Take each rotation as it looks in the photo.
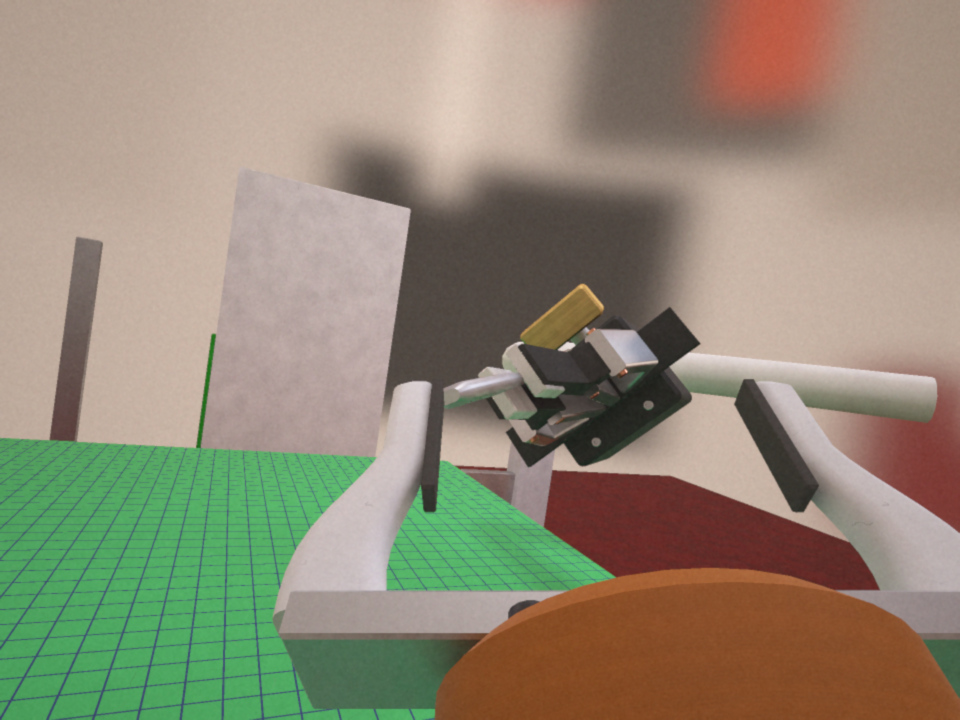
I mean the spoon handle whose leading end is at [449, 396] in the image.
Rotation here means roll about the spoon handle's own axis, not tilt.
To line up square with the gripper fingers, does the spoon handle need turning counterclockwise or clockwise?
Counterclockwise

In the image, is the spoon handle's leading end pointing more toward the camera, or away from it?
Toward
